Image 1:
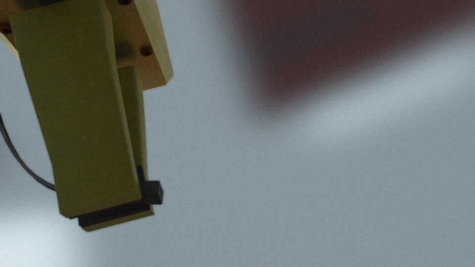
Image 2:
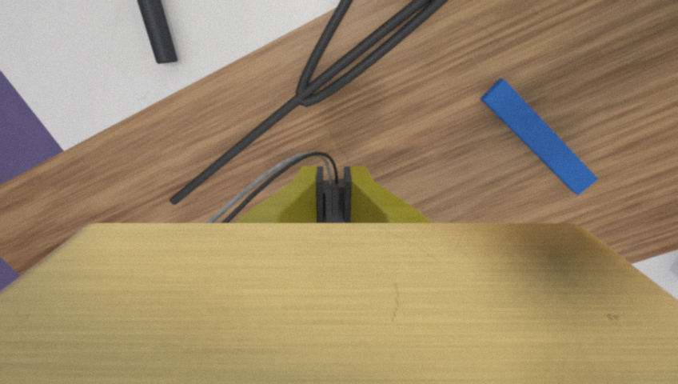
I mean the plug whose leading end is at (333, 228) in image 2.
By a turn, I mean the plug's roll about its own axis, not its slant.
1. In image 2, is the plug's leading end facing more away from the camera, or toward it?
Away

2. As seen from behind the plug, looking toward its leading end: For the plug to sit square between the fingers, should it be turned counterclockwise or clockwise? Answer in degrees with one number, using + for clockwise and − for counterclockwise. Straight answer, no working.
+11
